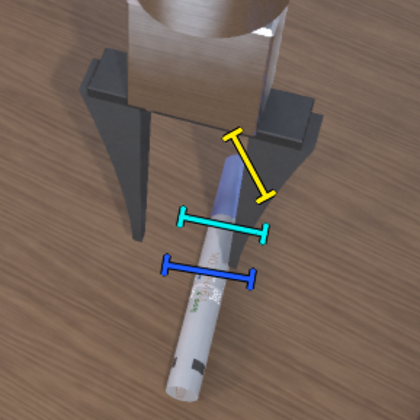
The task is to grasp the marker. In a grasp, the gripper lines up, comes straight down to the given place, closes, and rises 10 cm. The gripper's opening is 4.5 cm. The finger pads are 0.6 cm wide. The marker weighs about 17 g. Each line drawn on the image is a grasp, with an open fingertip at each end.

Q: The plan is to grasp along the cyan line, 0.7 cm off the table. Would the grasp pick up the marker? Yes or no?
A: Yes
